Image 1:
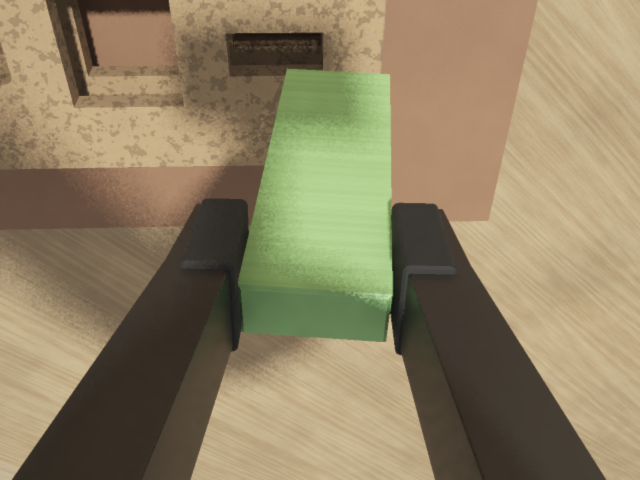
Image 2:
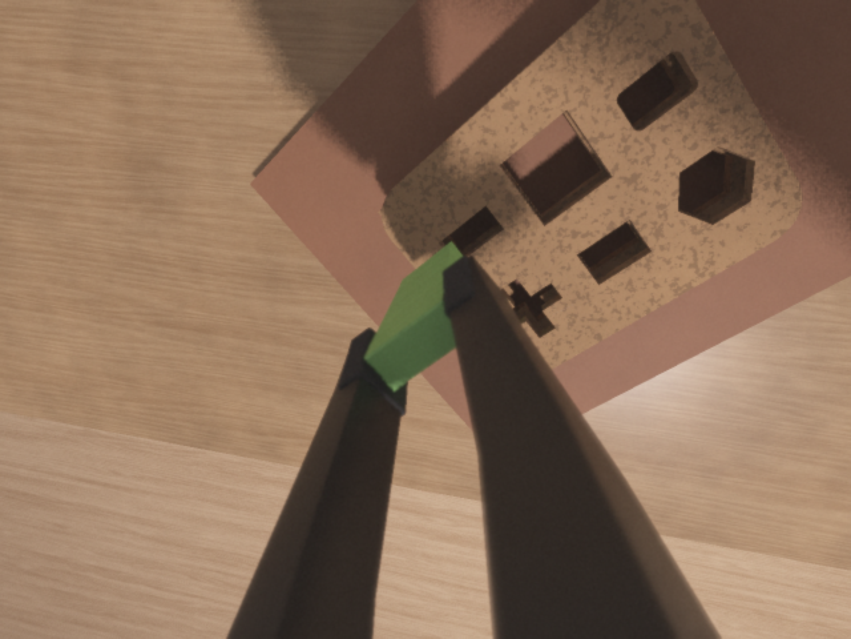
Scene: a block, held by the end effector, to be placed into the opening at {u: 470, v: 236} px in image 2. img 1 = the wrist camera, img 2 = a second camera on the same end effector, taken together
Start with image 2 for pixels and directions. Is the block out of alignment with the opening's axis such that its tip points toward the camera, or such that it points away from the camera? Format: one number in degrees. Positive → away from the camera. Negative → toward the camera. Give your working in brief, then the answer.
If it were straight, the block would be seen about 20° from end-on
It's seen about 15° from end-on
Its tail end leans 20 - 15 = 5° toward the camera, so its tip points away from the camera
Answer: 5

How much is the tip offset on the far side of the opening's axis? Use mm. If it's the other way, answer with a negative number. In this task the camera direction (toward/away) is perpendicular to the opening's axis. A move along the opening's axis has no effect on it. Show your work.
Image 2: tip at [435, 271], opening at [470, 236]
Image 1: tip at [337, 91], opening at [275, 54]
Let g be the gap along the axis, d the offset away from image 2's camera, and s the offset to the right in image 2
s ≈ -9.0 mm
In image 2 it looks 19.7 mm out along the axis: 0.25 g + 0.97 d + 0.08 s = 19.7
In image 1 it looks 9.3 mm out along the axis: 0.44 g - 0.49 d - 0.75 s = 9.3
Solving: g = 22.7 mm, d = 15.2 mm
Answer: 15.2

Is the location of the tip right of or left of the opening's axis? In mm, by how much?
9.0 mm left

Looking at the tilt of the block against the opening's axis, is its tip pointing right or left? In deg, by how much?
3 degrees left
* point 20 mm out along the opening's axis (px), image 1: [274, 87]
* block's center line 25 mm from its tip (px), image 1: [332, 140]
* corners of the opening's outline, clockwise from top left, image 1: [225, 33], [323, 32], [322, 75], [229, 76]
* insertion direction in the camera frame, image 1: [-0.04, -0.66, 0.75]
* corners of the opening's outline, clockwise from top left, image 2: [438, 243], [486, 205], [504, 229], [456, 265]
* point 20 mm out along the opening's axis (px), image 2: [467, 247]
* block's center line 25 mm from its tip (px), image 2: [432, 286]
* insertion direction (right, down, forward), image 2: [0.17, -0.41, 0.90]
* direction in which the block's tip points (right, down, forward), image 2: [0.08, -0.35, 0.93]
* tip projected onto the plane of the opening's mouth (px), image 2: [442, 257]
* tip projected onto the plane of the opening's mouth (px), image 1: [333, 55]

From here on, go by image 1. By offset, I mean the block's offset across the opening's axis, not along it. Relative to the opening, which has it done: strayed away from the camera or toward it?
away

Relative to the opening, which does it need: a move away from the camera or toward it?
toward
